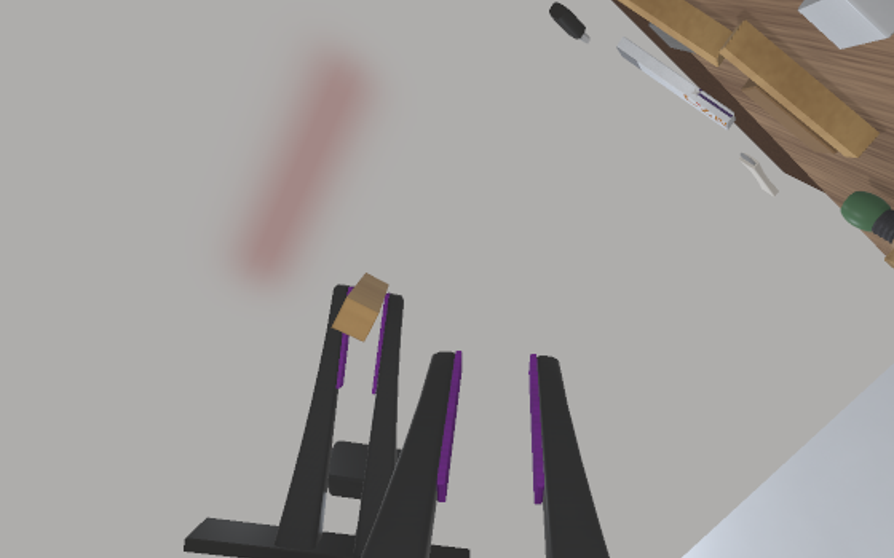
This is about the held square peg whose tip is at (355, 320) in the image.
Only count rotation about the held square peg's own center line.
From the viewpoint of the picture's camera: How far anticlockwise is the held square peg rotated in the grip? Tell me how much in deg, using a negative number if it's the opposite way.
-19
